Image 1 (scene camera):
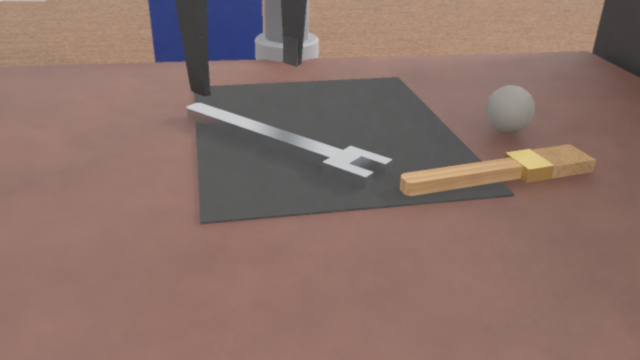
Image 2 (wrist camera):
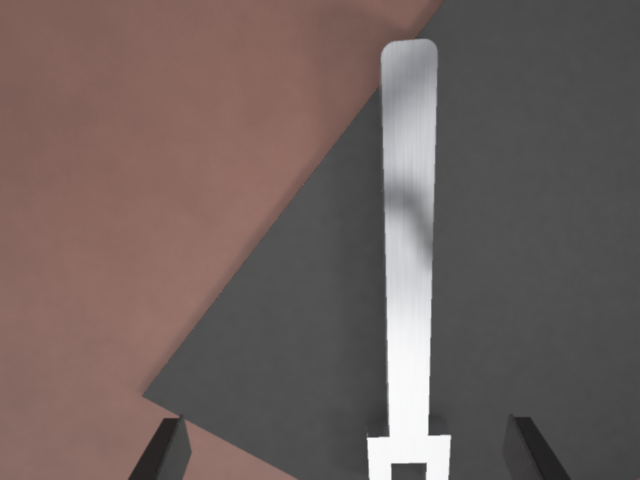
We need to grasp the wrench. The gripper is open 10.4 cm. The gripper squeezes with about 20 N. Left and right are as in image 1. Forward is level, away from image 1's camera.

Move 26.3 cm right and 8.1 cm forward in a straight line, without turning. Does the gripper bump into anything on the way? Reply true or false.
false
